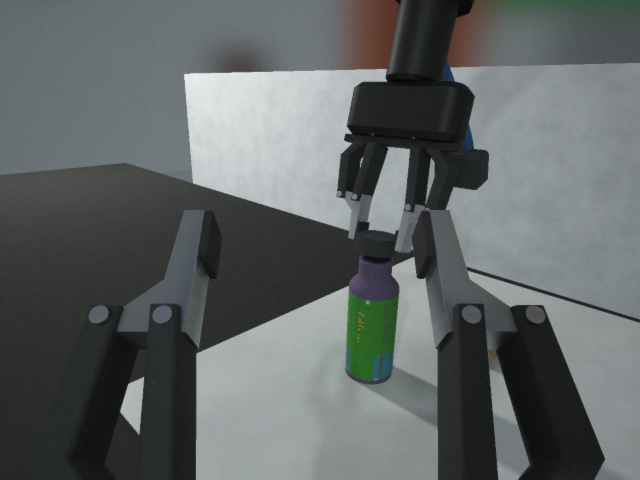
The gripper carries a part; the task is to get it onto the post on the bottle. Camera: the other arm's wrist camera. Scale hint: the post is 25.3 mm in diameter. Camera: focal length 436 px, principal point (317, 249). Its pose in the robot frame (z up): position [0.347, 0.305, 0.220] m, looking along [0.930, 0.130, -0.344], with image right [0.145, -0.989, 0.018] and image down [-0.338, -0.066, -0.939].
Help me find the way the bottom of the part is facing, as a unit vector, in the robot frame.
[-0.07, 0.06, -1.00]
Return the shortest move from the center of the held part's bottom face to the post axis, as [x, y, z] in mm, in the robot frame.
[-3.2, -0.4, 0.0]
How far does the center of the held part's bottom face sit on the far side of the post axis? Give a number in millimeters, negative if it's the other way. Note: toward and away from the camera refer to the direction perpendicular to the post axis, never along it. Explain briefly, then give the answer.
Bottom at (376, 251), post at (376, 258)
Gap along the axis ≈ 4.8 mm
Pushed straight on, it lands at (375, 257)
Its miss has a component of 1.5 px away from the camera
Scale that way ≈ 0.47 px/mm
Offset = 1.5 / 0.47 = 3.2 mm
Answer: 3.2
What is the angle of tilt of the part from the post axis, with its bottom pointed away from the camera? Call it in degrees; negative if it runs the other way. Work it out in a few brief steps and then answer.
If it were straight, the part would be seen about 70° from end-on
It's seen about 74° from end-on
Its rear end leans 74 - 70 = 4° away from the camera, so its bottom points towards the camera
Answer: -4
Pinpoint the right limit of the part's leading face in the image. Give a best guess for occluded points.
(396, 254)
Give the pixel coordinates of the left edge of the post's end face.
(360, 257)
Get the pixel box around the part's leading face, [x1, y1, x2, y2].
[355, 245, 396, 257]
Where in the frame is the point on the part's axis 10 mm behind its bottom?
(377, 238)
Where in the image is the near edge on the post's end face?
(375, 264)
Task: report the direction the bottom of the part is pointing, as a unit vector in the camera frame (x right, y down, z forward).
[-0.09, 0.96, 0.28]
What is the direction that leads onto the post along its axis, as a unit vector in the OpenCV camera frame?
[-0.02, 0.94, 0.34]
